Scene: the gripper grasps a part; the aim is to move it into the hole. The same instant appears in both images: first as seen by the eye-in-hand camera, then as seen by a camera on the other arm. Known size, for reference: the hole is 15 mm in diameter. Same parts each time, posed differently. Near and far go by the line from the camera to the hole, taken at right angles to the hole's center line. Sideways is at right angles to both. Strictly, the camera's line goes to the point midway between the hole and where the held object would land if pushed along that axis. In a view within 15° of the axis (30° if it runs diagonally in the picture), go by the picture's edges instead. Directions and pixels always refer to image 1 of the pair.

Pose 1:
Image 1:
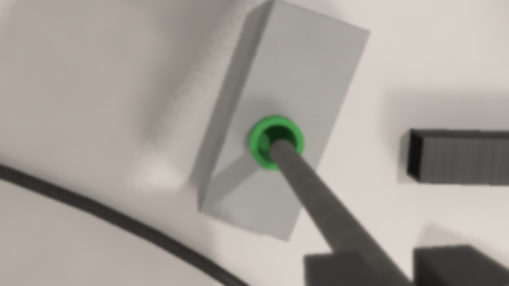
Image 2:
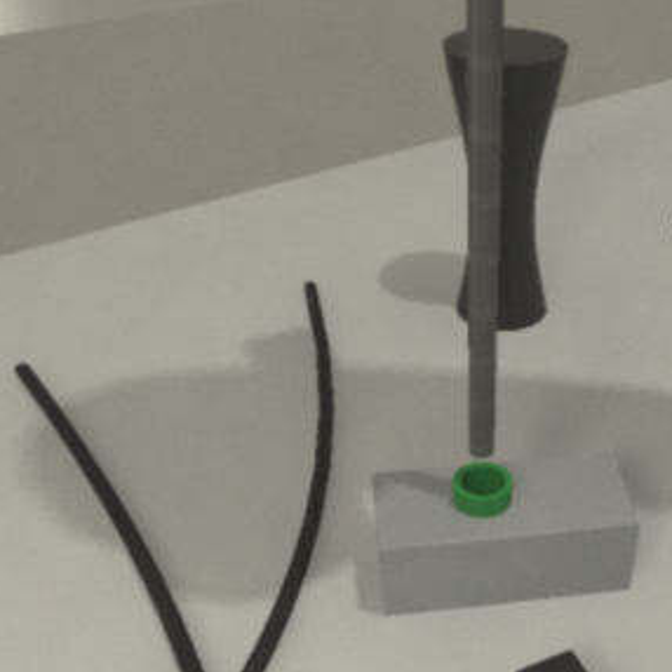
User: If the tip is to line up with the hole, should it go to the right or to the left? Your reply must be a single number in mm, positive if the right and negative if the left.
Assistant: 0
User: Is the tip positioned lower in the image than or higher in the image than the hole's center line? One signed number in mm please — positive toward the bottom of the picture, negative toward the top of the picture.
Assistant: 0
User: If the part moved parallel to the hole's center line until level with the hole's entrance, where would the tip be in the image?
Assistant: (277, 145)
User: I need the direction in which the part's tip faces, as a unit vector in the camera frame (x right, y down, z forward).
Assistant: [0.04, -0.20, 0.98]
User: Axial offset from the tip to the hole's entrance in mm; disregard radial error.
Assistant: 13 mm

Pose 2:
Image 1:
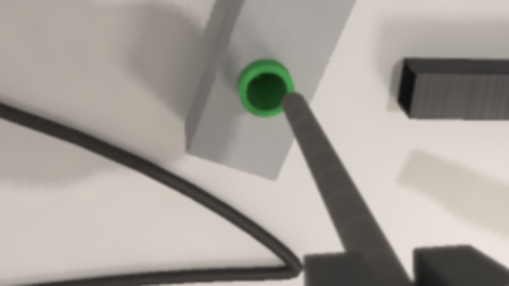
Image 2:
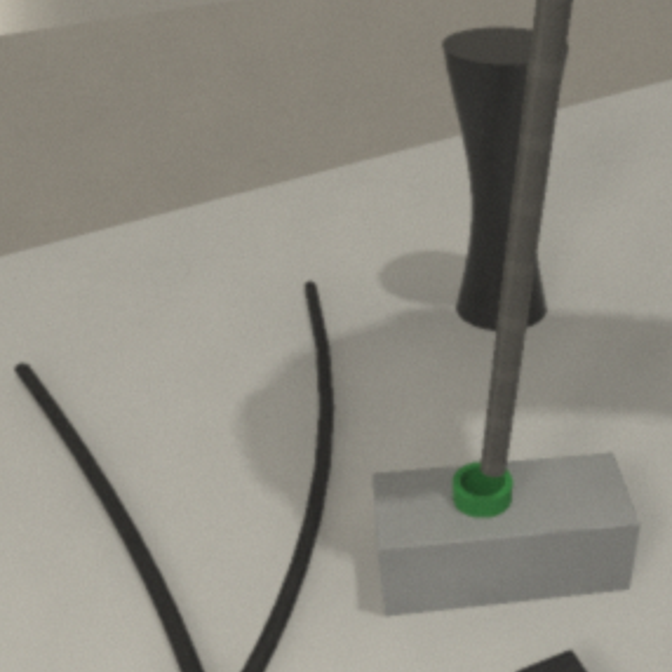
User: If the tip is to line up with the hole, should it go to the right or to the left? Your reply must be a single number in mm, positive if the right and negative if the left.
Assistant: -7
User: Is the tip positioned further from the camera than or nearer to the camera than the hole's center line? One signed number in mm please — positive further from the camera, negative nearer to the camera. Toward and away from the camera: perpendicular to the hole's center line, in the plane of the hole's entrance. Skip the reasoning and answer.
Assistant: 3
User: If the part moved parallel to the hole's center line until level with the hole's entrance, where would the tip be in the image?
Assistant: (289, 92)
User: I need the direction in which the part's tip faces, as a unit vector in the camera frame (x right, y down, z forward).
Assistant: [0.06, -0.32, 0.95]
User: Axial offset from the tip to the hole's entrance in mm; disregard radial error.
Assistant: 11 mm

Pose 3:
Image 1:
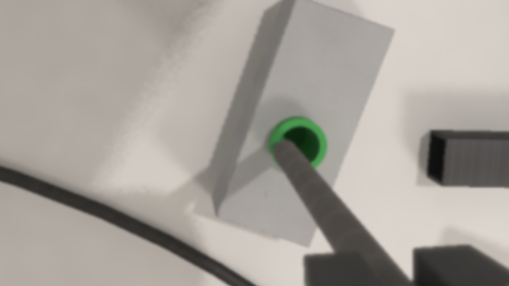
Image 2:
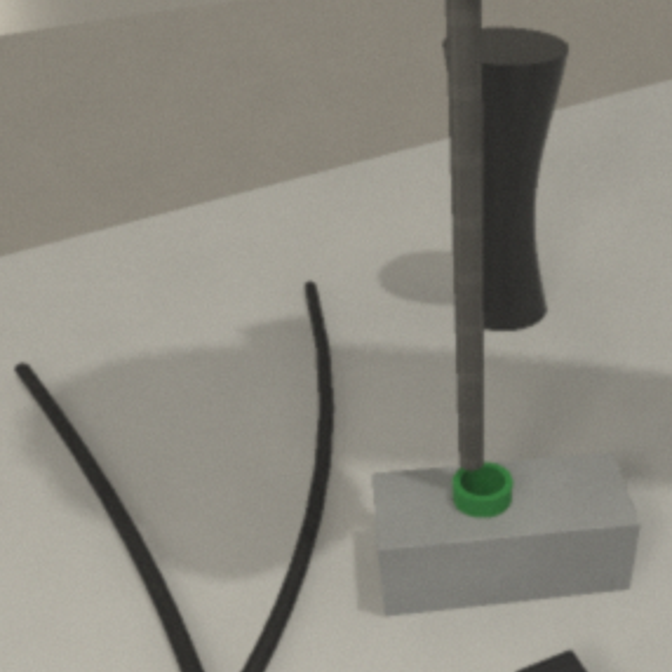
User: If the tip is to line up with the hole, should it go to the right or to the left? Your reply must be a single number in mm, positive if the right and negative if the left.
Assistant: 6
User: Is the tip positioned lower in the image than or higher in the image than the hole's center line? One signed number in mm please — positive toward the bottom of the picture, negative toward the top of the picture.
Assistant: 1
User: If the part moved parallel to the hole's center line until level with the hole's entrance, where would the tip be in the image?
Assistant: (283, 150)
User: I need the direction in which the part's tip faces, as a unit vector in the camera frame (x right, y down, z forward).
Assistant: [0.05, -0.20, 0.98]
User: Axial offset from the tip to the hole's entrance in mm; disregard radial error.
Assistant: 4 mm

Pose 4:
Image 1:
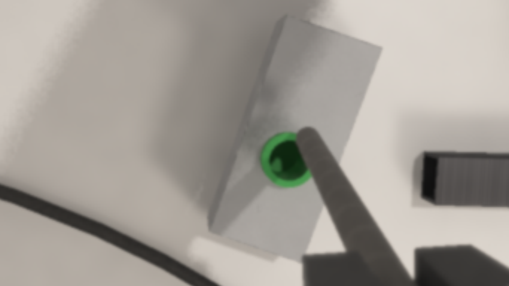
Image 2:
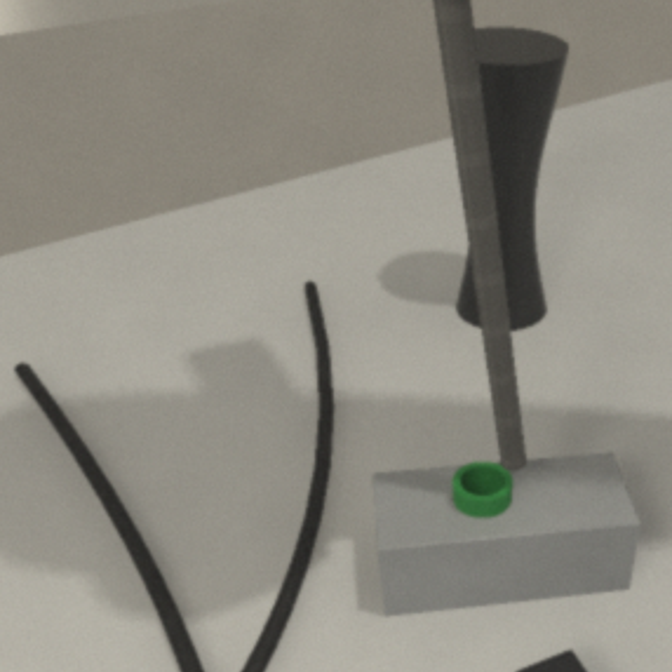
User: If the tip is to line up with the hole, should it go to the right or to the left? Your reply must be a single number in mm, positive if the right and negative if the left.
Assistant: -5
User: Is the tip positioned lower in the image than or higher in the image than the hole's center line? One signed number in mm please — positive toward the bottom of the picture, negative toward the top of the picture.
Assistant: -9
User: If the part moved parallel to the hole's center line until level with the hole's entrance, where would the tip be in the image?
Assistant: (304, 136)
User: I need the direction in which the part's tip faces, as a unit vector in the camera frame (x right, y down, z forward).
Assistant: [0.10, -0.23, 0.97]
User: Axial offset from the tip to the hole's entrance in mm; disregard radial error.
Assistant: 8 mm

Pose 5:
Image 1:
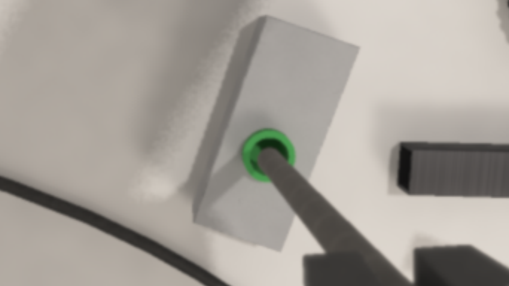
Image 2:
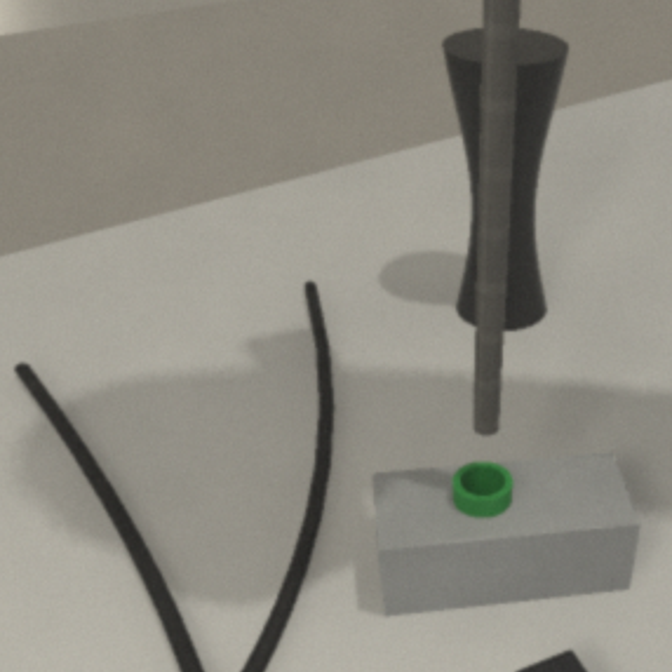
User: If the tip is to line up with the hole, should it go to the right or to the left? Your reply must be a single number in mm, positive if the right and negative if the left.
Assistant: 2
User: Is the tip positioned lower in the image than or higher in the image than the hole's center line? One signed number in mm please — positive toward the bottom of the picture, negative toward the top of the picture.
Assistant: -2
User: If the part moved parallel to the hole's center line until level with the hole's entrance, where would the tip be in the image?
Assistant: (263, 150)
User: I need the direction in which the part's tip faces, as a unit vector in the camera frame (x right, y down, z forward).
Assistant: [0.01, -0.18, 0.98]
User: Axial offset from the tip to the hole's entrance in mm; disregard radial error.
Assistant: 20 mm

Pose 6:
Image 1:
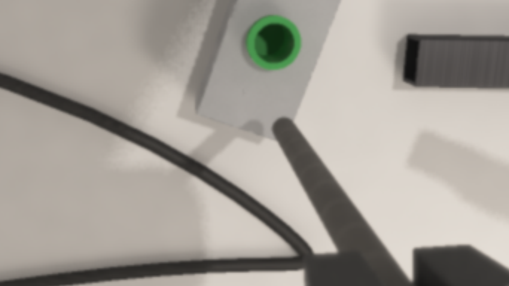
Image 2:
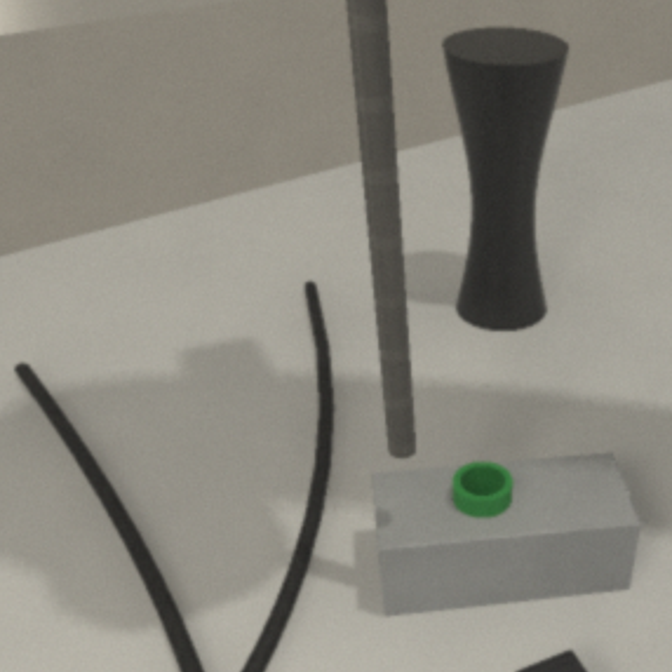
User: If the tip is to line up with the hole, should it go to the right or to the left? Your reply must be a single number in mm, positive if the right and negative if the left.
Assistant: -2
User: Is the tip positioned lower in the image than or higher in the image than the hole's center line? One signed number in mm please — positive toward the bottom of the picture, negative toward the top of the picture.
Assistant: 28
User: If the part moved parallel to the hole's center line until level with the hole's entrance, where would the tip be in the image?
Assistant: (275, 116)
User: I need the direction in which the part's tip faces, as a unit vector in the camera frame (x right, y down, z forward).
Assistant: [0.04, -0.26, 0.97]
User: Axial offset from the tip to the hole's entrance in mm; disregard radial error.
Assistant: 24 mm
